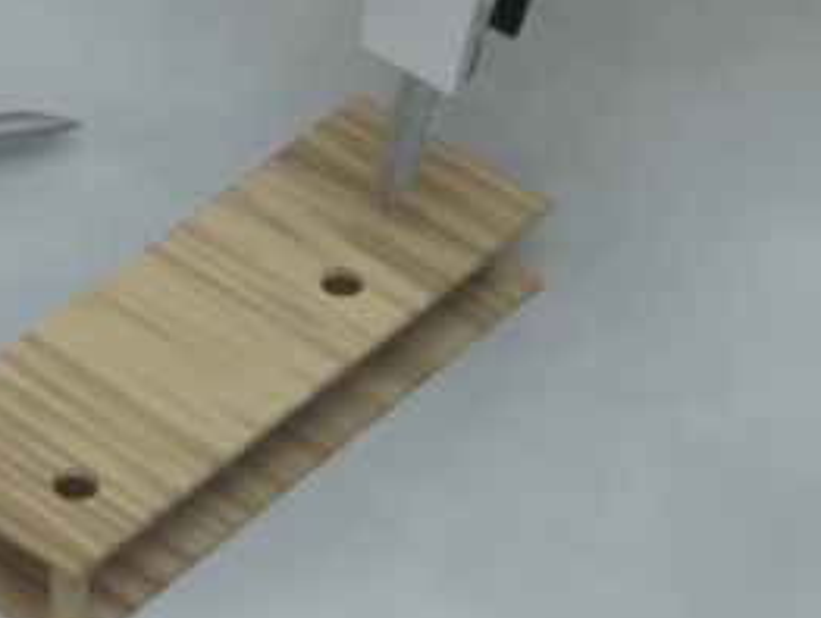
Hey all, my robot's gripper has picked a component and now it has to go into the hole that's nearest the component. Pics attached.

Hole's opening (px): (342, 282)
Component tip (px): (381, 213)
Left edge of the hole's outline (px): (319, 280)
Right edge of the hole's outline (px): (364, 284)
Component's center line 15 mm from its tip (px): (405, 134)
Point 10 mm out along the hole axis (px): (346, 229)
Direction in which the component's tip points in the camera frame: [-0.18, 0.74, 0.65]
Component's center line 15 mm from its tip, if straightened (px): (388, 131)
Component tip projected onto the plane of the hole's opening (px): (376, 264)
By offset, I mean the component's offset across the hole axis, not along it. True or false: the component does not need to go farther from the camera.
True
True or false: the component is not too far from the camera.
False
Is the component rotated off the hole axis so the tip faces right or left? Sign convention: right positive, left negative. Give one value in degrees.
-9
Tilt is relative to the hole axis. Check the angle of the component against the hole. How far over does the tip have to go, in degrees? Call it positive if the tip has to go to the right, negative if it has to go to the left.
+9°
